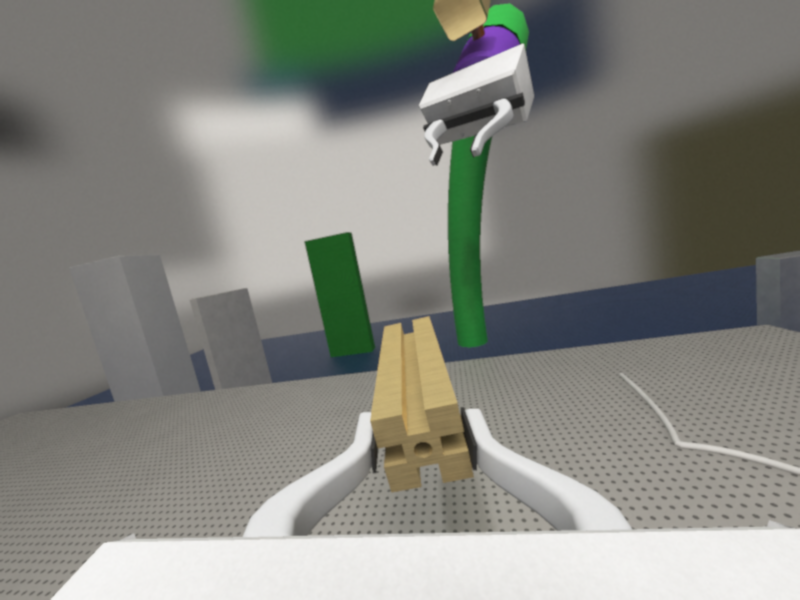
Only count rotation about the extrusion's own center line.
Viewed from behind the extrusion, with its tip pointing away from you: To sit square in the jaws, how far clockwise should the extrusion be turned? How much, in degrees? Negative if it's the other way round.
11
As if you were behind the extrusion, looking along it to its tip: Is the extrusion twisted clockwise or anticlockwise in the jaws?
Anticlockwise
